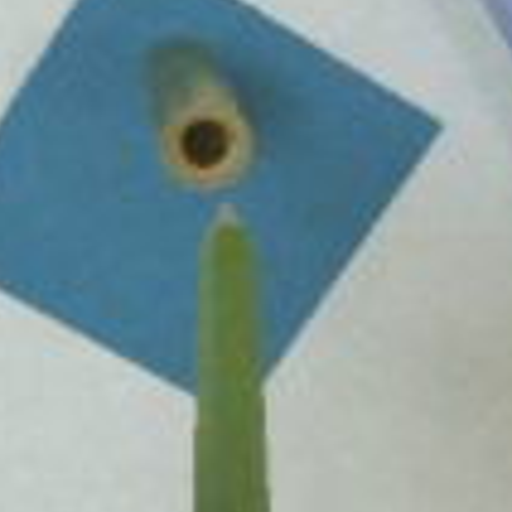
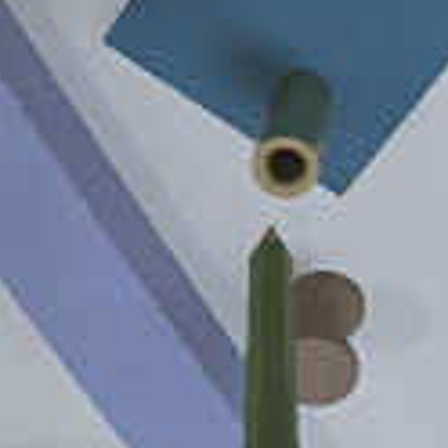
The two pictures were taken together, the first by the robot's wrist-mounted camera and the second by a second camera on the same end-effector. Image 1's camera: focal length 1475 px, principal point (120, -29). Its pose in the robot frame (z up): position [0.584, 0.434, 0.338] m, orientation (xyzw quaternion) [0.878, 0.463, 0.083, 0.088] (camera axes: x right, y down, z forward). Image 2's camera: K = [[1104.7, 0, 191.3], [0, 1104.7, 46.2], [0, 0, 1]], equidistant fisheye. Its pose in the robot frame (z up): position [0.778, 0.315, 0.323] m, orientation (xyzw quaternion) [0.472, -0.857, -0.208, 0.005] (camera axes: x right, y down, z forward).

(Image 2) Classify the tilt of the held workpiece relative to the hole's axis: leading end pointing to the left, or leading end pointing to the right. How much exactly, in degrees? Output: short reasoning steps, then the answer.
Leading end at (270, 225)
50 mm back along its center line: (271, 342)
If it were straight, that would be at (237, 355)
The difference has a component of 29.1 px to the right
At about 5.23 px/mm, that's 29.1 / 5.23 = 5.6 mm
Its tail end leans asin(5.6 / 50) = 6° that way, so its leading end points to the left
Answer: left, 6°

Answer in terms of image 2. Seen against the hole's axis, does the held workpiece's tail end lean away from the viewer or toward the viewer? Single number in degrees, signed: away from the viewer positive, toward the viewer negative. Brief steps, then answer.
Leading end at (270, 225)
50 mm back along its center line: (271, 342)
If it were straight, that would be at (237, 355)
The difference has a component of 19.0 px toward the viewer
At about 4.1 px/mm, that's 19.0 / 4.1 = 4.6 mm
Its tail end leans asin(4.6 / 50) = 5° that way, so its leading end points away from the viewer
Answer: -5
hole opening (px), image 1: (205, 146)
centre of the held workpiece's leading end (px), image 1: (227, 205)
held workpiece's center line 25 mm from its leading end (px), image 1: (228, 278)
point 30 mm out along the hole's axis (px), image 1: (227, 207)
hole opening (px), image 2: (285, 168)
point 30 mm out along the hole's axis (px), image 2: (270, 228)
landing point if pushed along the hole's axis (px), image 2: (284, 168)
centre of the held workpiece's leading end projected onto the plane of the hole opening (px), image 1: (206, 146)
